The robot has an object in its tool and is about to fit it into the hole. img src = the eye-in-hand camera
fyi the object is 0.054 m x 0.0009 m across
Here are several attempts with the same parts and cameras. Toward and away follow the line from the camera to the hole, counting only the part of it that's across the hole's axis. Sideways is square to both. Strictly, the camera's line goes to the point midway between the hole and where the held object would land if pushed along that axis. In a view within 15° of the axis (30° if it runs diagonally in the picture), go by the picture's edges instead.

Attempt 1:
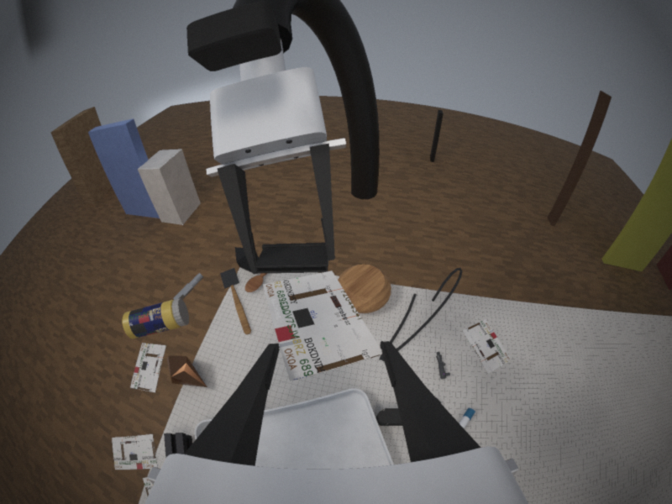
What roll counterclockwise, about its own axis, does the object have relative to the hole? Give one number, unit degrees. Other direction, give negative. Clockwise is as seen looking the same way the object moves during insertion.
-1

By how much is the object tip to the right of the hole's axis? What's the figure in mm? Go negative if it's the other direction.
7.0

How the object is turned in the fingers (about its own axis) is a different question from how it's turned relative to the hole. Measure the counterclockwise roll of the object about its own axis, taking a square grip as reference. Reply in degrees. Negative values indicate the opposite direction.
-1

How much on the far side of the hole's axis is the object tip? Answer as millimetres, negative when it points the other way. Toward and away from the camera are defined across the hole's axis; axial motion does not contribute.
-3.6

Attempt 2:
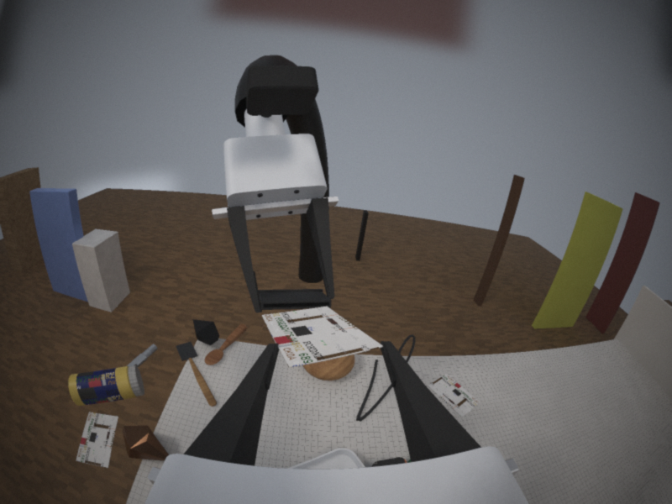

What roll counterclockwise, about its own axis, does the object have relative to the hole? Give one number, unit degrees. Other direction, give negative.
4

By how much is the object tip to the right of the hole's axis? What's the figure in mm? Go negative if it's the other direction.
-3.6

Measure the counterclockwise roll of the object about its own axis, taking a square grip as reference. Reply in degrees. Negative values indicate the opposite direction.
1

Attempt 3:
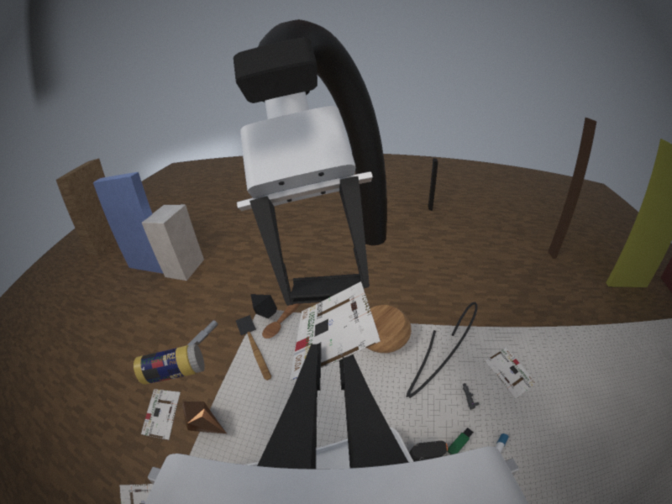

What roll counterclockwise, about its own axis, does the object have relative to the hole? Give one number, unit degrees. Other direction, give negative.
25

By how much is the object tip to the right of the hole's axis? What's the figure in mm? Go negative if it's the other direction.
3.1

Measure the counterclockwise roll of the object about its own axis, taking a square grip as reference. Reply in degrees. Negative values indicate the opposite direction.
28

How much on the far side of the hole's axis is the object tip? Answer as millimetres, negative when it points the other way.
-1.7

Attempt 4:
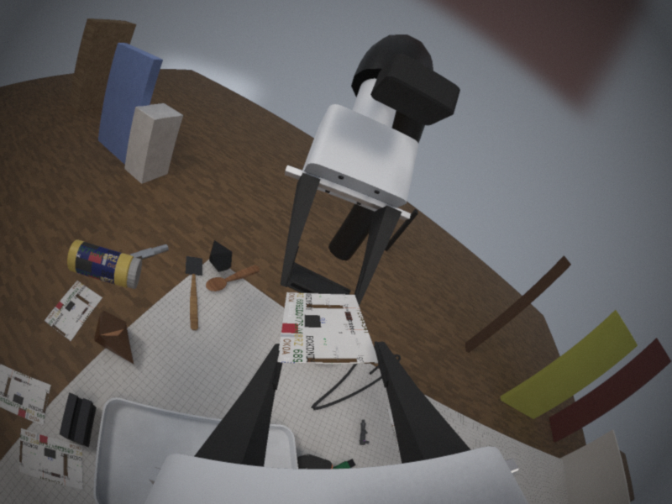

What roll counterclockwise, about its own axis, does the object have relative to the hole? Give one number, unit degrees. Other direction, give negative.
25

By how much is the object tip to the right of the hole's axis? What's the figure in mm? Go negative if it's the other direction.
-0.2

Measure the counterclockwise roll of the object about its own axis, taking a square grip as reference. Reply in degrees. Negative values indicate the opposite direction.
-5

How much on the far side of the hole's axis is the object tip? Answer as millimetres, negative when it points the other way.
-7.6

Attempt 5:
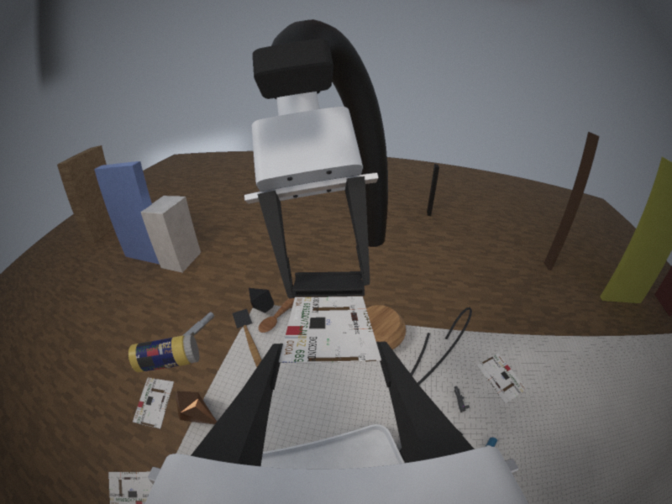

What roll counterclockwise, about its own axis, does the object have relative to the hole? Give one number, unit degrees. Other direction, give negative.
0

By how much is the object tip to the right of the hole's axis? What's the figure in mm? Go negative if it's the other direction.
0.0

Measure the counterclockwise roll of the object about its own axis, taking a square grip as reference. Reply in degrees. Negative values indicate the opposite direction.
0

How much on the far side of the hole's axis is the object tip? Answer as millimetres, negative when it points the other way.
0.0
